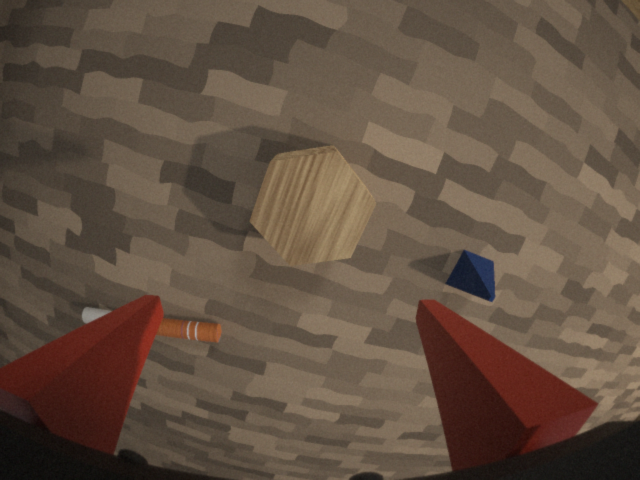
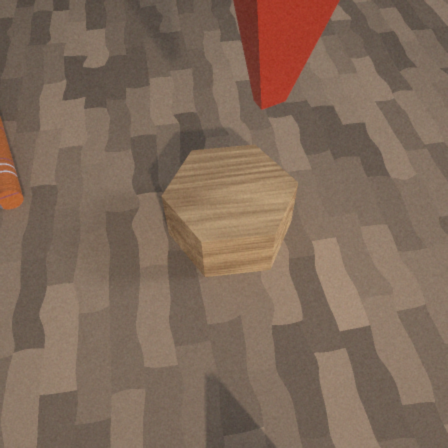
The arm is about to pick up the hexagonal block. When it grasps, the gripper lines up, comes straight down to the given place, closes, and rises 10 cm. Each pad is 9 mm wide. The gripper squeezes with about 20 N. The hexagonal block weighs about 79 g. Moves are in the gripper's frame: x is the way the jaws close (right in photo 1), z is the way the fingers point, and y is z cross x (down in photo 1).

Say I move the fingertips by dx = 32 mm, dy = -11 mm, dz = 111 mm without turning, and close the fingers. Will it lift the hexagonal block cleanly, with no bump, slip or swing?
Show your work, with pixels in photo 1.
Open fingertips: (277, 195) and (417, 197)
Their height above the table: 14 mm
Way in: a finger hits the hexagonal block at (266, 198).
Answer: No.
